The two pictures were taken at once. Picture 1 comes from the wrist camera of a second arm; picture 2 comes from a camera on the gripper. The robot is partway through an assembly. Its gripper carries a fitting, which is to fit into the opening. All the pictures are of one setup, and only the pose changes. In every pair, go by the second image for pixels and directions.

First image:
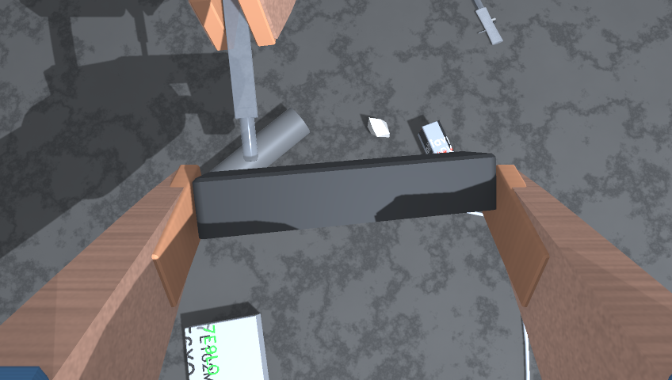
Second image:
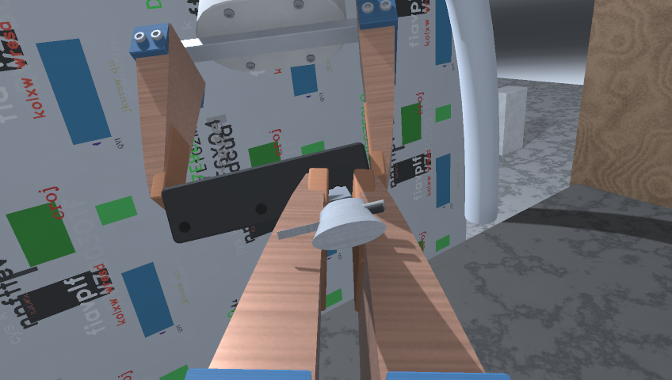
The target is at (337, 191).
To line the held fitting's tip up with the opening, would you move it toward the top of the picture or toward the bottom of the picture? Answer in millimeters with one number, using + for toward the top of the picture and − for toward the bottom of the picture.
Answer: 0.0
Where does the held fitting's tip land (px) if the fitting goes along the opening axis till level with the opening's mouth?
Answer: (337, 191)

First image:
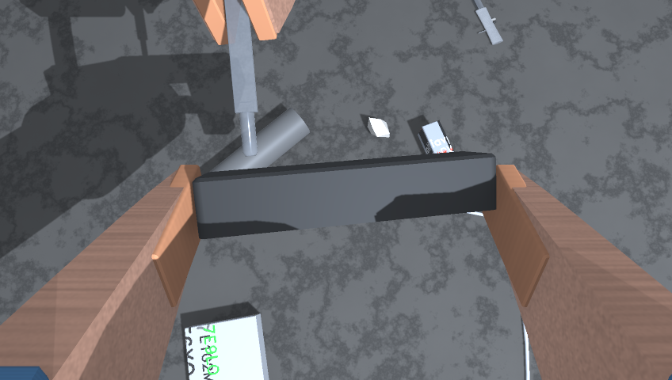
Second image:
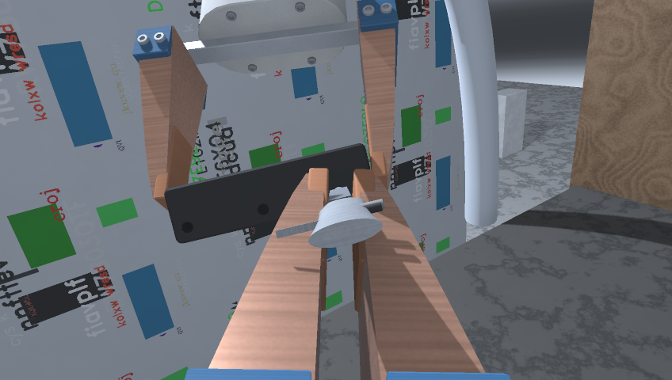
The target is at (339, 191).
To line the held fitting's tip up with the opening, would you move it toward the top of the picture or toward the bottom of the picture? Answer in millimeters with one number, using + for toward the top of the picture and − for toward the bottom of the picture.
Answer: -0.1
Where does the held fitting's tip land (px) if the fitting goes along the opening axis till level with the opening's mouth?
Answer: (339, 191)

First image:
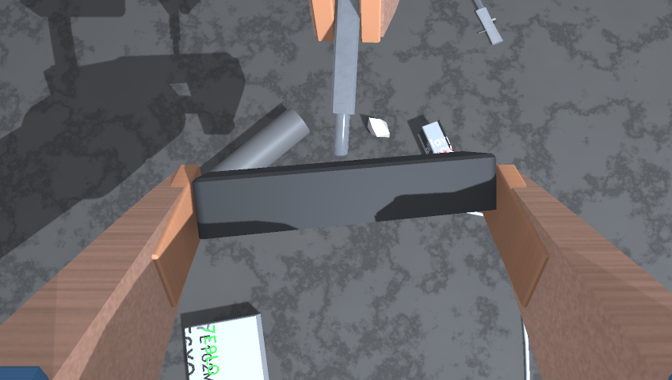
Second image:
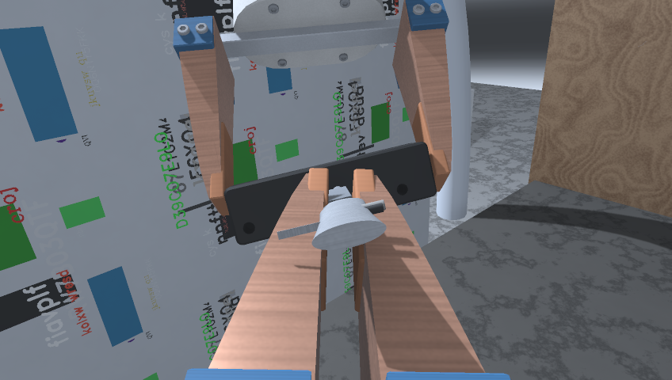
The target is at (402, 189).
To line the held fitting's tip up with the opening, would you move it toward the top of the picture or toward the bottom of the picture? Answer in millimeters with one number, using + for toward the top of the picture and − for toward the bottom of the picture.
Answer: 0.4
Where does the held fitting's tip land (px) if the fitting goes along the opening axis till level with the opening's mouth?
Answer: (337, 191)
